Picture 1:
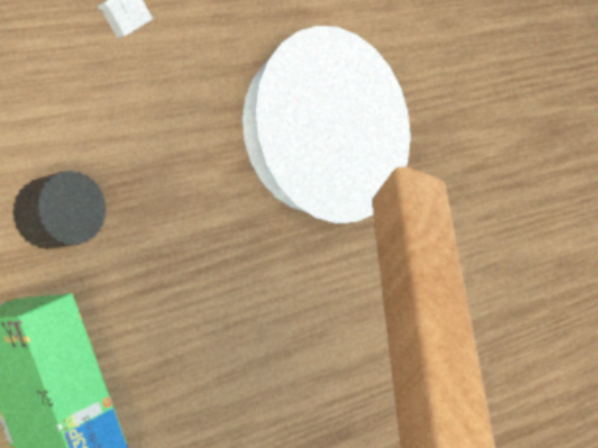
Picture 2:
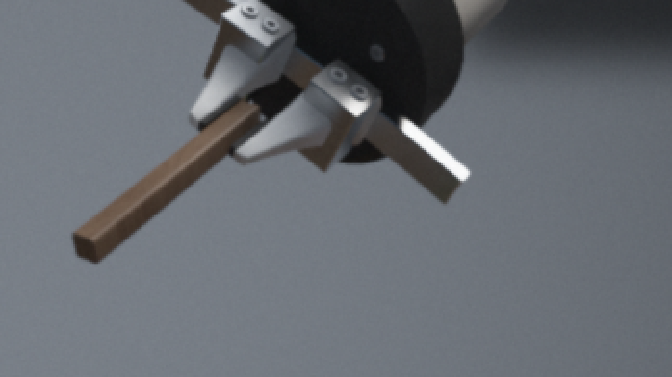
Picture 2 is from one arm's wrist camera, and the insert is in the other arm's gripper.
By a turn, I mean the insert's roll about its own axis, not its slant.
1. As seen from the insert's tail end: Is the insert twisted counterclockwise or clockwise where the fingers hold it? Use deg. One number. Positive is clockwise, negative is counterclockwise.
27
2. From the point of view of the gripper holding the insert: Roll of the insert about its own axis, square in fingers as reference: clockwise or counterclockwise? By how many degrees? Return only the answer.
27° clockwise
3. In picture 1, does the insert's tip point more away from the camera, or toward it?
Away
